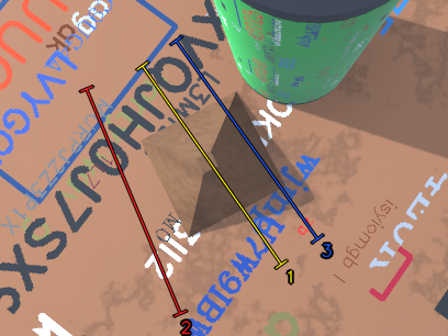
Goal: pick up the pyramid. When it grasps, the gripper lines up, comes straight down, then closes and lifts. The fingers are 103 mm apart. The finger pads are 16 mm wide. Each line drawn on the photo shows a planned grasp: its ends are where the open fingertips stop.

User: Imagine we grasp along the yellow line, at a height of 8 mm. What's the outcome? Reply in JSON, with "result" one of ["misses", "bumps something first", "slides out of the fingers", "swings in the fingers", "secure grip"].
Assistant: {"result": "slides out of the fingers"}
